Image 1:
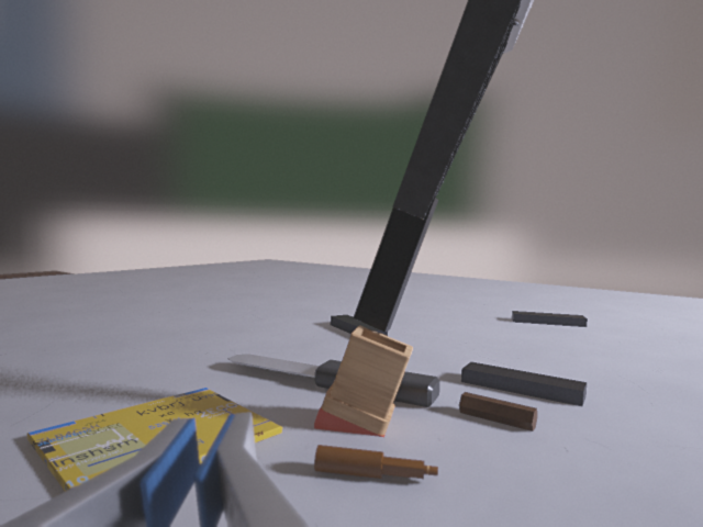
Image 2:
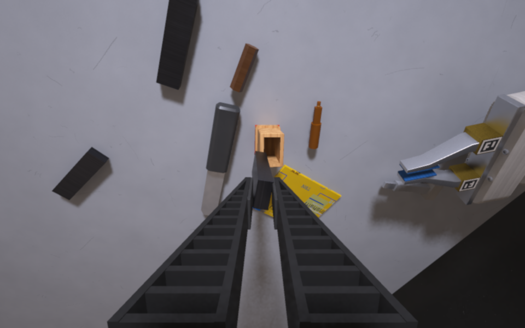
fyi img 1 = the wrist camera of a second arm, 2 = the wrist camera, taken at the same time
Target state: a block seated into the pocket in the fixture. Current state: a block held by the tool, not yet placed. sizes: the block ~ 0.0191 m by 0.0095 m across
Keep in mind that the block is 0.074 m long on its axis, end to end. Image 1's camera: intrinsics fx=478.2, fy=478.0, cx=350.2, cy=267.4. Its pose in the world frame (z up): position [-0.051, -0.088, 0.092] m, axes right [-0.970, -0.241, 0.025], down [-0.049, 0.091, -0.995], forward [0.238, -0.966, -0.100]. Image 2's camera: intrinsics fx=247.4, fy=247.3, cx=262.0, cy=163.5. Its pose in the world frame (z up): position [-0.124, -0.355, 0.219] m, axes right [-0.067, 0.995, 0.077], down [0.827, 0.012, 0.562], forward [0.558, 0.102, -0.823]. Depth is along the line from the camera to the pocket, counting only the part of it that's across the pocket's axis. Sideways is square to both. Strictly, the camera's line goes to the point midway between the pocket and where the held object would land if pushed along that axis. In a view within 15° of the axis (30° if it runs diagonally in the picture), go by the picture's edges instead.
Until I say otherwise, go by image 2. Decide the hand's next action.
Roll the block 9.2° counterclockwise, as seen from its tail end. Move the block 14.4 mm right and 4.7 mm to the near side. Then slide it straight in.
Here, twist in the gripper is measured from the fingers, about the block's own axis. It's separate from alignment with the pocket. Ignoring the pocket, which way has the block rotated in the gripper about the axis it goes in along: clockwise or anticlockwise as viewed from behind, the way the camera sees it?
clockwise
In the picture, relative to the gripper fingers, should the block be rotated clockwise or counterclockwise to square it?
It should be rotated counterclockwise.
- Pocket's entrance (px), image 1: [383, 340]
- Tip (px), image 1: [371, 324]
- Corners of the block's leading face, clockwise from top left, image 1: [352, 318], [358, 316], [389, 330], [385, 332]
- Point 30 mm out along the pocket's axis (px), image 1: [403, 285]
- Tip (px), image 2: [258, 161]
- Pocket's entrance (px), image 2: [271, 150]
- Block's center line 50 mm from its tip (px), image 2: [261, 181]
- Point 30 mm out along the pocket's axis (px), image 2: [276, 159]
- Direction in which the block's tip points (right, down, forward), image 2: [-0.05, -0.28, 0.96]
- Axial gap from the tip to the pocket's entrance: 2.5 mm
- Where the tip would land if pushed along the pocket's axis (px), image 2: [258, 161]
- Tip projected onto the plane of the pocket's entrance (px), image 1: [369, 328]
